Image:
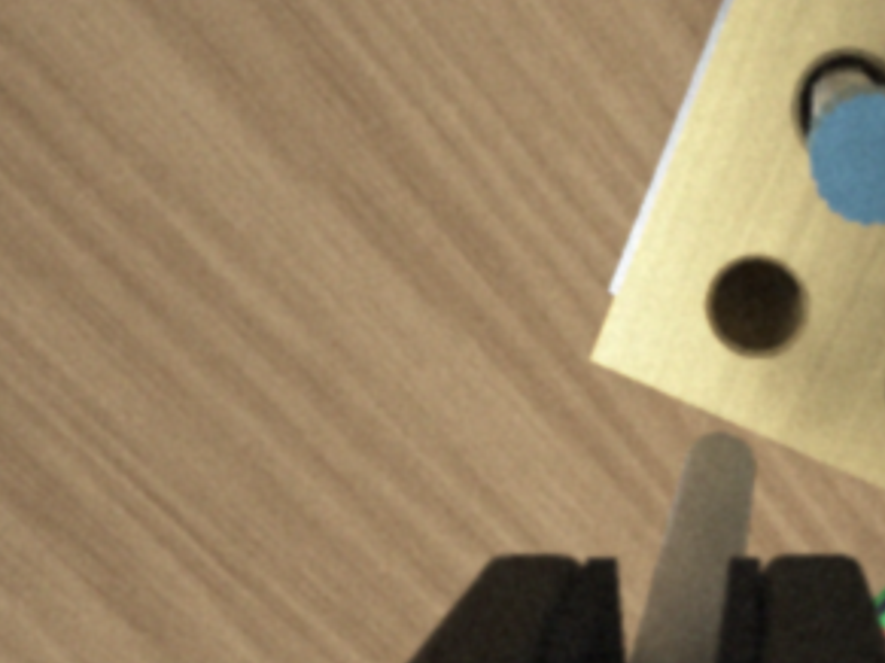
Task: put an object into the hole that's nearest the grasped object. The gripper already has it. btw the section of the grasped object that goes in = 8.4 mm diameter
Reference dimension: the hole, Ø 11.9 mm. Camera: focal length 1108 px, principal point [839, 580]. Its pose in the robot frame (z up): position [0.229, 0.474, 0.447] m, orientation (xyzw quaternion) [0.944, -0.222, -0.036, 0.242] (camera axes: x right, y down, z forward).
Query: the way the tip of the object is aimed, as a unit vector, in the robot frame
[0.00, -0.03, -1.00]
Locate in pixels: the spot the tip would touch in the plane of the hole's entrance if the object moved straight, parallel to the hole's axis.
[728, 411]
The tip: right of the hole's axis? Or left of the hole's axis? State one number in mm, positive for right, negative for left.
-2.1
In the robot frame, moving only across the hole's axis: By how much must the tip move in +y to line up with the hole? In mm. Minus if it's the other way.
10.6
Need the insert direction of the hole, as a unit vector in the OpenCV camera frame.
[-0.04, -0.47, 0.88]
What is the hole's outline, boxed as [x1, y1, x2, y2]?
[711, 260, 804, 352]
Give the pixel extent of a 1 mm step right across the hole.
7.9
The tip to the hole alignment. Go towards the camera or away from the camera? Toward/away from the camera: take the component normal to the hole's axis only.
Towards
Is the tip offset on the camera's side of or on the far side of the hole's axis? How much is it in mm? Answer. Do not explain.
Far side, 14.4 mm
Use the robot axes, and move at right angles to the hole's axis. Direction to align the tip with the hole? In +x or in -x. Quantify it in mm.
+x, 10.0 mm
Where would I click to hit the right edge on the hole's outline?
[803, 314]
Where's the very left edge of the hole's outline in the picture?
[711, 300]
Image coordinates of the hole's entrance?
[757, 307]
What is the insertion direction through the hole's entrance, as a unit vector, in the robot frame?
[0.00, 0.00, -1.00]
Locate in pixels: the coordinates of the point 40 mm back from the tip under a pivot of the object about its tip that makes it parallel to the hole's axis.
[696, 635]
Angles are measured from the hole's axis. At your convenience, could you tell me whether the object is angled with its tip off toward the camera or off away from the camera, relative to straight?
Away
